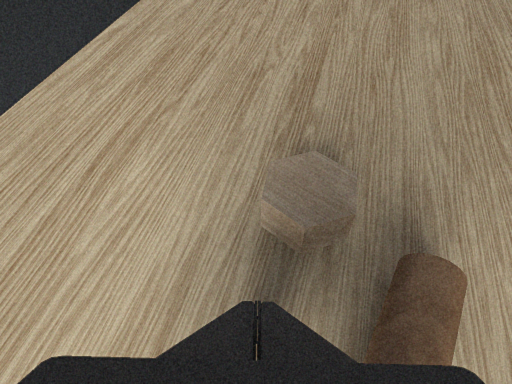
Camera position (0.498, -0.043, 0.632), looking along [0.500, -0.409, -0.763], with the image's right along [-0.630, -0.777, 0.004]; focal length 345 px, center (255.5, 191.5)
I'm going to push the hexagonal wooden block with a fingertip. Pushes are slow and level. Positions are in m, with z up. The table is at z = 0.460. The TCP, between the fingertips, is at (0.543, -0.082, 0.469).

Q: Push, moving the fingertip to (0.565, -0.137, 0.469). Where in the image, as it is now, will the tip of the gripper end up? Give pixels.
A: (308, 227)

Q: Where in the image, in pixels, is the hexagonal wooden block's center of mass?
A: (307, 200)

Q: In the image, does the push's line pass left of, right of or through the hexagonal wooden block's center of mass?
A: Right of it

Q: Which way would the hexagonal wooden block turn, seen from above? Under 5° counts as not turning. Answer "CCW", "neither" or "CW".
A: CCW

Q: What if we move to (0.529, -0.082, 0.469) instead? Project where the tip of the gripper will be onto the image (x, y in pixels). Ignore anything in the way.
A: (276, 341)

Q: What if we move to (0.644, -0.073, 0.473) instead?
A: (140, 193)

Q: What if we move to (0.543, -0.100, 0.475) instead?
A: (287, 289)

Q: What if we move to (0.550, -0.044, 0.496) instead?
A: (168, 340)
